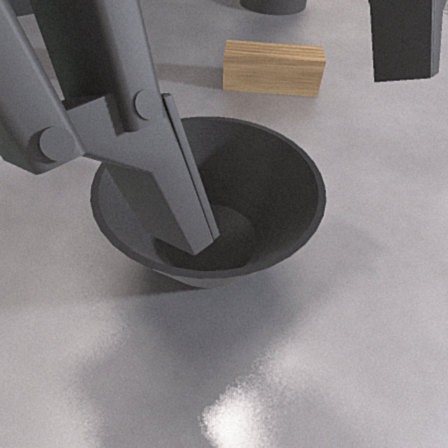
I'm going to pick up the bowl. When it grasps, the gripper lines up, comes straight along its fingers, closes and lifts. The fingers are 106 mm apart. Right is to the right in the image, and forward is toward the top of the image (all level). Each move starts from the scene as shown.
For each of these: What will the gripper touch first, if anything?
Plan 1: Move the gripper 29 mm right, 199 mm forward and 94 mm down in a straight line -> The bowl
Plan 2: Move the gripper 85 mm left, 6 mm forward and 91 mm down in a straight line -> The bowl
